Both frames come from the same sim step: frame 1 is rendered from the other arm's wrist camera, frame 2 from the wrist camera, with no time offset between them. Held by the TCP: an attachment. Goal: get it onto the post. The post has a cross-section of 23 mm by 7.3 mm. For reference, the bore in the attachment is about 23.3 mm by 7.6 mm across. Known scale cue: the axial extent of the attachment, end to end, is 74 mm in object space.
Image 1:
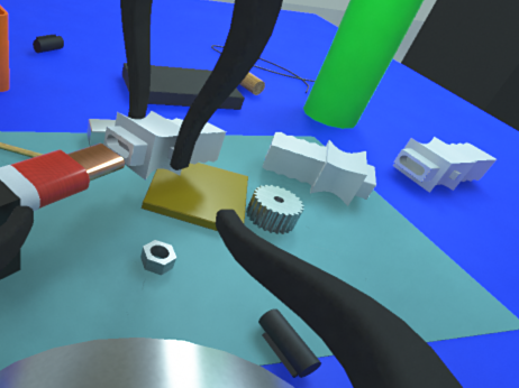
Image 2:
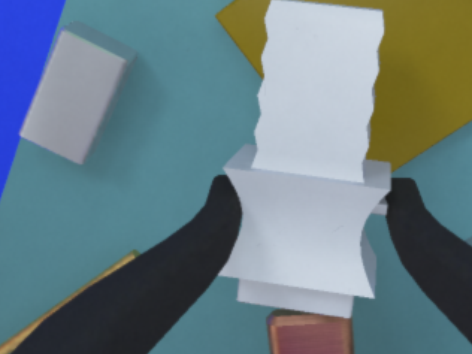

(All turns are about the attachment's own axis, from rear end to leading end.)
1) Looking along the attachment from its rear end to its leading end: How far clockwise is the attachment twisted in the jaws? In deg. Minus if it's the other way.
6
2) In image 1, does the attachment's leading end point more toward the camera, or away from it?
Toward
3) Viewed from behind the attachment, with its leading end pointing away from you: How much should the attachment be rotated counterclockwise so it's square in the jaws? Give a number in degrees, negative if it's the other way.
6
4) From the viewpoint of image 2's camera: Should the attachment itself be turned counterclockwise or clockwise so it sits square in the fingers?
Counterclockwise
